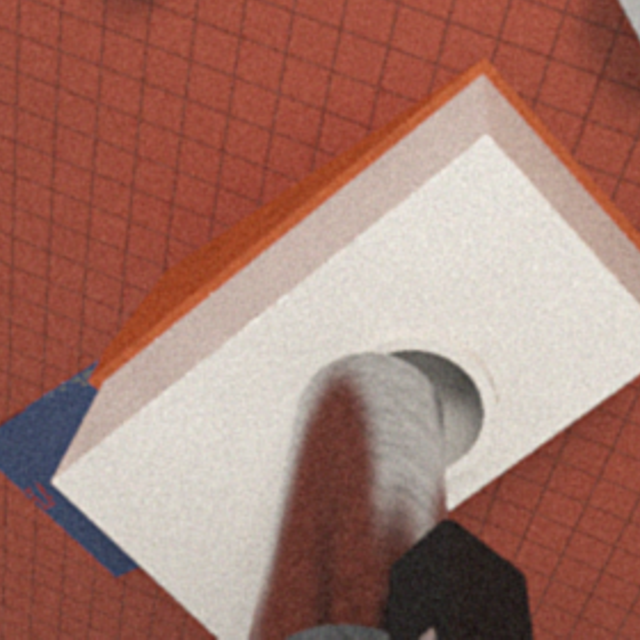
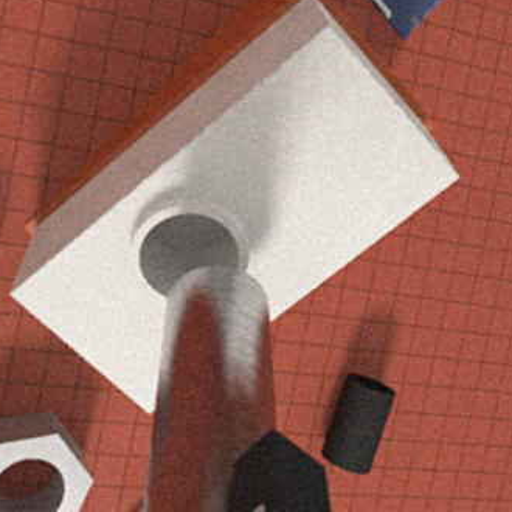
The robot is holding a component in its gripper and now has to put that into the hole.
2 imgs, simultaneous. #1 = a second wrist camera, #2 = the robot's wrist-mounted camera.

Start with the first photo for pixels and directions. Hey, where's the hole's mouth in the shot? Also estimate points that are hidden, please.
(413, 413)
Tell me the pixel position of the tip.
(369, 421)
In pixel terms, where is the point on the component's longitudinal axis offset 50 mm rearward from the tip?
(354, 607)
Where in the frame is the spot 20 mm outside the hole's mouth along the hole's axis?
(408, 480)
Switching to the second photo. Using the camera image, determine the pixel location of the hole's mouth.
(189, 258)
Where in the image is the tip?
(217, 308)
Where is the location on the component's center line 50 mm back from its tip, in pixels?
(213, 478)
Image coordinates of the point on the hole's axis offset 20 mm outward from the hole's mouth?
(187, 302)
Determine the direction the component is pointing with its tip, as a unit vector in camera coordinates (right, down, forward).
[-0.02, -0.45, 0.89]
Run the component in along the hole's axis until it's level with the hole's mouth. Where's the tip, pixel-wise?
(216, 280)
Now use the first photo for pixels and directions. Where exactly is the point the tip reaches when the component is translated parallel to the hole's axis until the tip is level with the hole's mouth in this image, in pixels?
(374, 381)
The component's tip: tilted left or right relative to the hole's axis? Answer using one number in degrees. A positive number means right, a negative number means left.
-1.3
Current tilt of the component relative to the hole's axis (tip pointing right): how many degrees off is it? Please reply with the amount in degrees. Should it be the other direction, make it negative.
-1.3
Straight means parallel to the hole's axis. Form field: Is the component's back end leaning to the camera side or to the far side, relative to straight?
The back end leans 5.2° to the camera side.
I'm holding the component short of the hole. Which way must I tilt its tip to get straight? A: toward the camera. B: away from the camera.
A
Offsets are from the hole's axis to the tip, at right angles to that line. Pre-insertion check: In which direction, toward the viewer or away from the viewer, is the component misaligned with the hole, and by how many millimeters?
Toward the viewer, 6 mm
